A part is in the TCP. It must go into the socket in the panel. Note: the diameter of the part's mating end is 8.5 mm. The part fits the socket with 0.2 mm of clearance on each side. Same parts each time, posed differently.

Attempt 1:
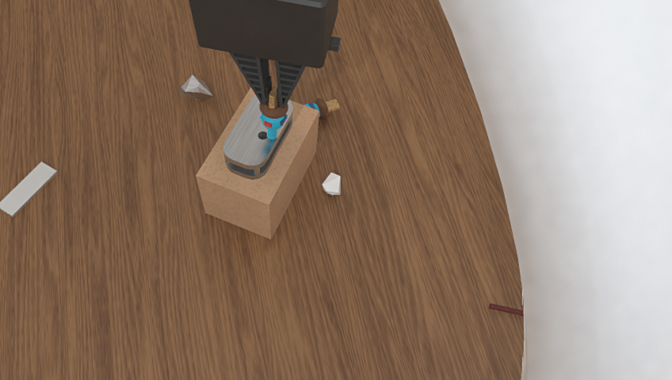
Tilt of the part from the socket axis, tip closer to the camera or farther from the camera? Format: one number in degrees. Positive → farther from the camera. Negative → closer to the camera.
-3
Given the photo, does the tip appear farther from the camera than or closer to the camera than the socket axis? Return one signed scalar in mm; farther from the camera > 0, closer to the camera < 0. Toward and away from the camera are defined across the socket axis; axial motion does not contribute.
-2
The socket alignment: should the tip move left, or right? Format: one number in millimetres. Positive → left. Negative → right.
8
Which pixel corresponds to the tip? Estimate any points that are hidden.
(271,135)
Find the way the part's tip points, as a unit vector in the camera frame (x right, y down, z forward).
[-0.13, 0.53, 0.84]

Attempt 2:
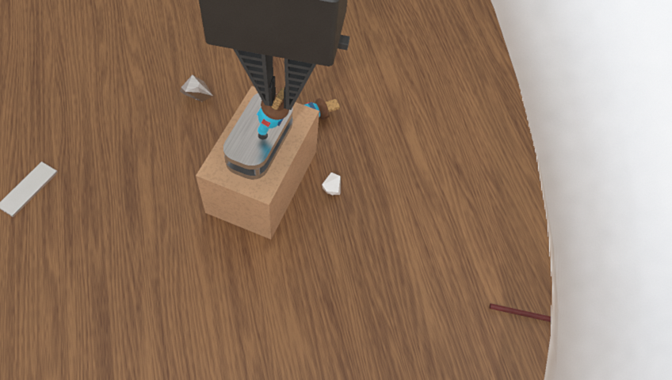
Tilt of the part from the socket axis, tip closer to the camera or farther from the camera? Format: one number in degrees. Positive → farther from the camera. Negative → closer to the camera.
5
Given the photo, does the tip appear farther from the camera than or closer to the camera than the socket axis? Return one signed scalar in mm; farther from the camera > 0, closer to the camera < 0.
-2
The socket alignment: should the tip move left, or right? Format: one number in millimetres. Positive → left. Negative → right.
0
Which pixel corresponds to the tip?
(262,131)
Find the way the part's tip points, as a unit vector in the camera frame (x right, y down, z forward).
[-0.37, 0.42, 0.83]

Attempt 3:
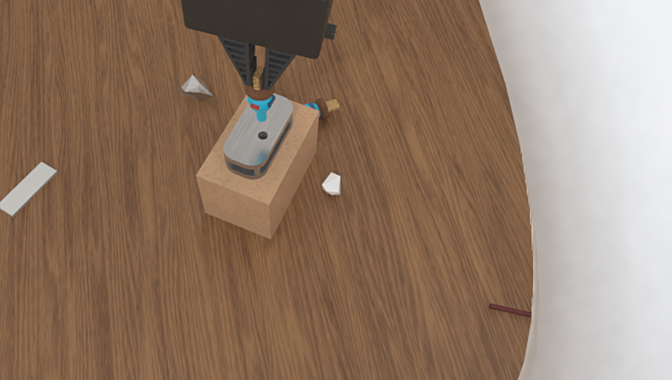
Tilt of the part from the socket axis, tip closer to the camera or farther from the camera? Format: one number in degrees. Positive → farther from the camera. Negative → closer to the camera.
0
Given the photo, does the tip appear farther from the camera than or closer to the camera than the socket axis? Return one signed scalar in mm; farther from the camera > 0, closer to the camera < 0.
-2
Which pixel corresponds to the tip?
(261,118)
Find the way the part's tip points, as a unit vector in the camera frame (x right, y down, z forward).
[-0.07, 0.49, 0.87]
